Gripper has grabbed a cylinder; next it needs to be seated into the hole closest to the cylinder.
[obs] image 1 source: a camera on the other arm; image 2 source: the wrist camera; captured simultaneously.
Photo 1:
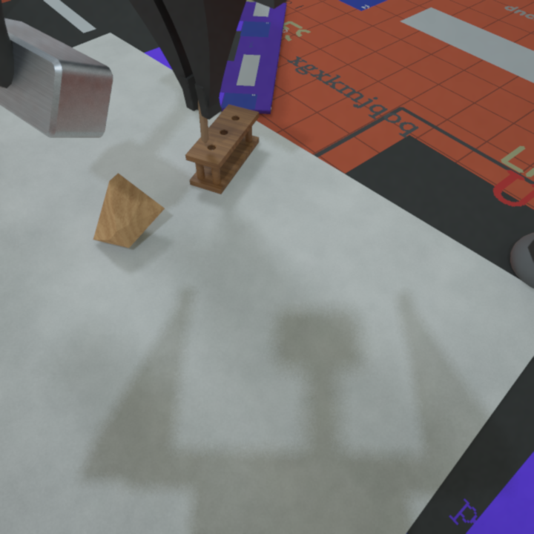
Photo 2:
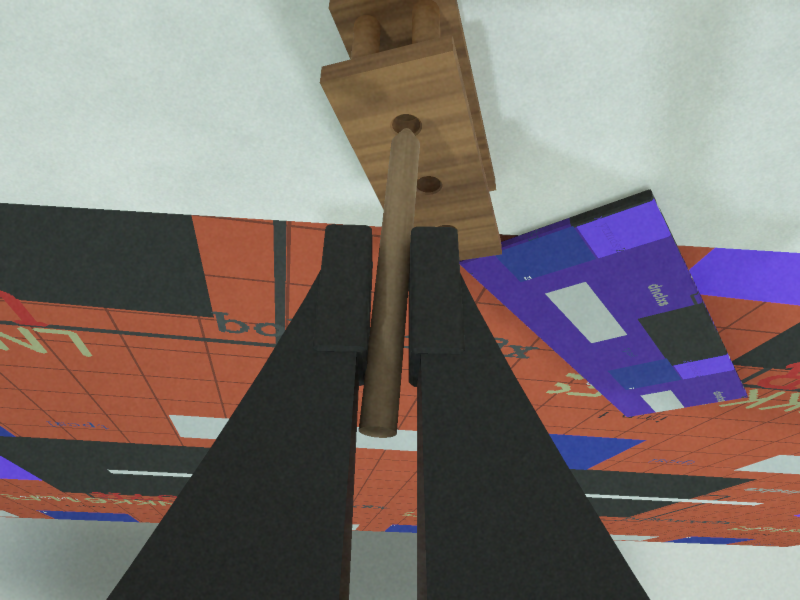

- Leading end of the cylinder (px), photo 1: [205, 142]
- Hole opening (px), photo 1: [211, 147]
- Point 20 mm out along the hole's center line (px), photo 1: [208, 118]
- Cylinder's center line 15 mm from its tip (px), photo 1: [203, 121]
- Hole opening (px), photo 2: [406, 126]
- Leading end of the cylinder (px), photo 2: [406, 131]
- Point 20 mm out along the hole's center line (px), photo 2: [405, 215]
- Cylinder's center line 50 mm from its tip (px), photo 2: [378, 425]
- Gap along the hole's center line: 6.0 mm
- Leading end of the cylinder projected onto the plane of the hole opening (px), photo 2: [407, 106]
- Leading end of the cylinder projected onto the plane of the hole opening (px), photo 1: [206, 150]
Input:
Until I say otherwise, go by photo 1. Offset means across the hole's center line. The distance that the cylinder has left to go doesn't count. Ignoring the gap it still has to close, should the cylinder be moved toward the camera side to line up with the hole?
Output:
No
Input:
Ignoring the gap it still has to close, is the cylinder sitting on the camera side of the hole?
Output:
Yes
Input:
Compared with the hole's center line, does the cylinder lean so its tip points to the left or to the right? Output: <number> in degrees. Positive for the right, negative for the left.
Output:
-2
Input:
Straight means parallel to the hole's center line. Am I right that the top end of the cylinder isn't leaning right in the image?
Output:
No
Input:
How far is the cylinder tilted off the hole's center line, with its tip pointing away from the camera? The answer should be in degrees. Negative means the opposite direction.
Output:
3
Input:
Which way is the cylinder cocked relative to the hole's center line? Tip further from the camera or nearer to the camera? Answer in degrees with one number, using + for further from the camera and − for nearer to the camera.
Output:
3
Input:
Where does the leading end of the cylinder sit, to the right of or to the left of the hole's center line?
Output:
Left
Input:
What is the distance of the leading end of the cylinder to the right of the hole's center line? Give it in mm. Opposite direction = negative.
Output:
-3.5
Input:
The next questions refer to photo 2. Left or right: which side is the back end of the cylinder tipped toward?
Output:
Left
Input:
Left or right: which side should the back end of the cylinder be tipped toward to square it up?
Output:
Right
